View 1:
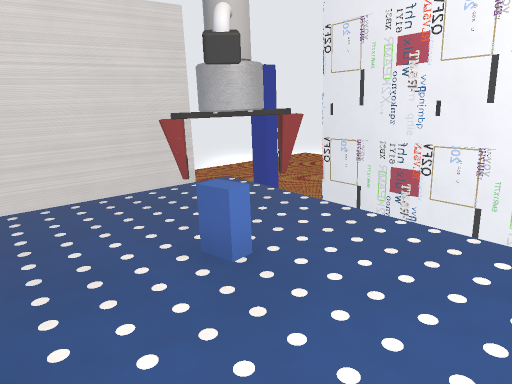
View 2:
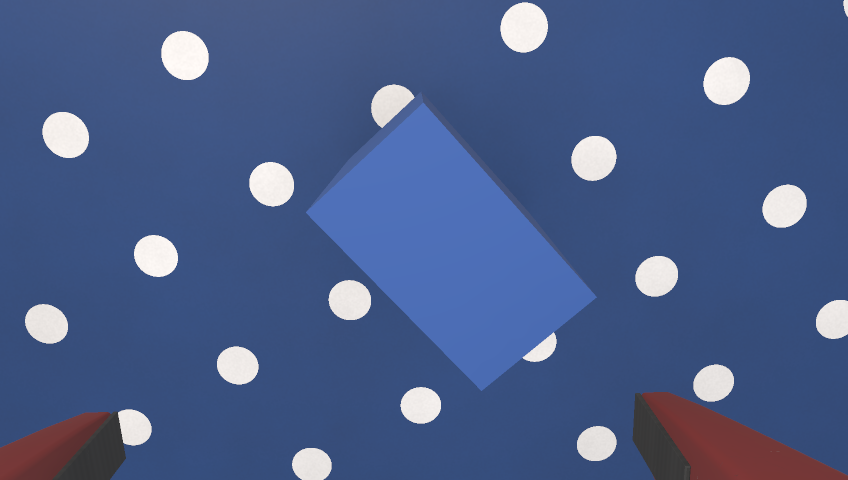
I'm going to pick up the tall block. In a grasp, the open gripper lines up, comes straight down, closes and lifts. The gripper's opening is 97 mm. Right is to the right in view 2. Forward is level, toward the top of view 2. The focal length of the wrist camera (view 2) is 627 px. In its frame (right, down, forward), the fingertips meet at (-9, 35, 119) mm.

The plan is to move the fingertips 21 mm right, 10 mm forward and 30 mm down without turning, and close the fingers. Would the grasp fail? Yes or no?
Yes

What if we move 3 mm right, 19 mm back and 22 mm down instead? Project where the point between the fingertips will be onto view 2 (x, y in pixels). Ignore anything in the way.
(397, 449)

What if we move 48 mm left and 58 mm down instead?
(217, 313)

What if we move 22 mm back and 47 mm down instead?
(390, 402)
